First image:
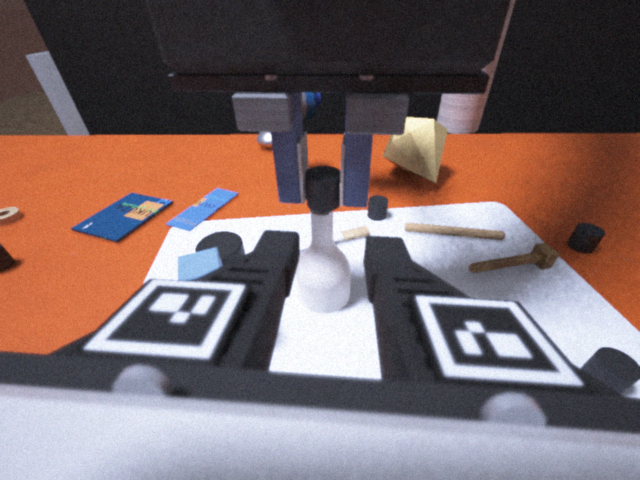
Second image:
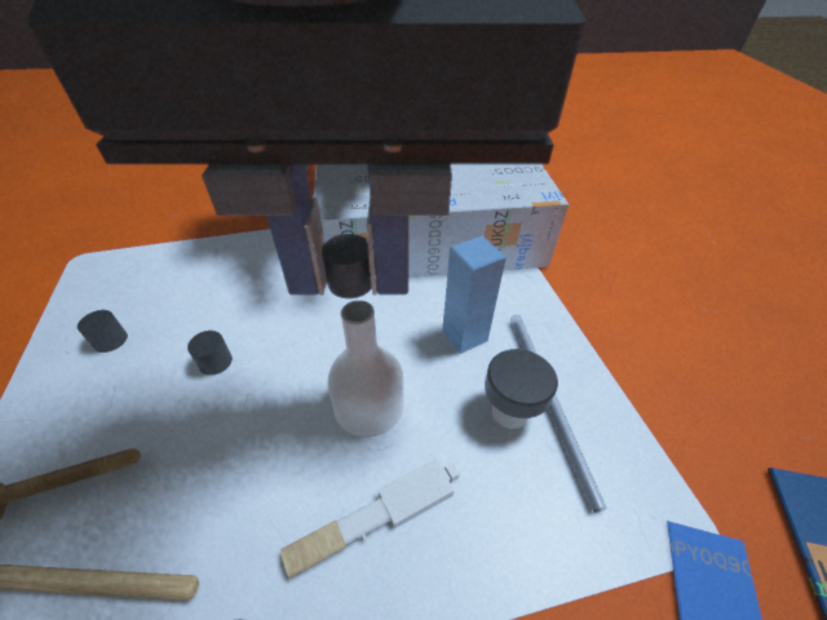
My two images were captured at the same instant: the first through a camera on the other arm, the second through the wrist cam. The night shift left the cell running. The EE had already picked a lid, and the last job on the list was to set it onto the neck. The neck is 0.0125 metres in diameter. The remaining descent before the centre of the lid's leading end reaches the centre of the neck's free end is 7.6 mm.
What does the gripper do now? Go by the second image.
Shift the lid 0.9 mm right and 7.3 mm closer to the camera. Then slide it straight on.
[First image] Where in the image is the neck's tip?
(321, 208)
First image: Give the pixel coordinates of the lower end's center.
(323, 203)
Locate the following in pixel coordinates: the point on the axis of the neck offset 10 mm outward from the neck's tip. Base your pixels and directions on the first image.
(321, 191)
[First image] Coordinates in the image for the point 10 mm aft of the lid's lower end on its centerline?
(323, 185)
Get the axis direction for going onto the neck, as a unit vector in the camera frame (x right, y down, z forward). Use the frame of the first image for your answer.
[0.02, 0.78, 0.62]
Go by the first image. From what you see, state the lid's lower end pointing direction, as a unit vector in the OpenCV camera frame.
[0.02, 0.79, 0.62]
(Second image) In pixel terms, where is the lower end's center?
(351, 283)
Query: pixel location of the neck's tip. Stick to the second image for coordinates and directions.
(357, 311)
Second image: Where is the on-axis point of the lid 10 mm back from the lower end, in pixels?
(348, 262)
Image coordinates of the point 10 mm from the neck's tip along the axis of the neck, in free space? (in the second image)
(354, 291)
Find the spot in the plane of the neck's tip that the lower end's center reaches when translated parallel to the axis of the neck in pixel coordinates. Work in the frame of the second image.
(353, 298)
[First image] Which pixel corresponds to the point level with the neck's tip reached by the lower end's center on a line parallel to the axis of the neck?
(324, 216)
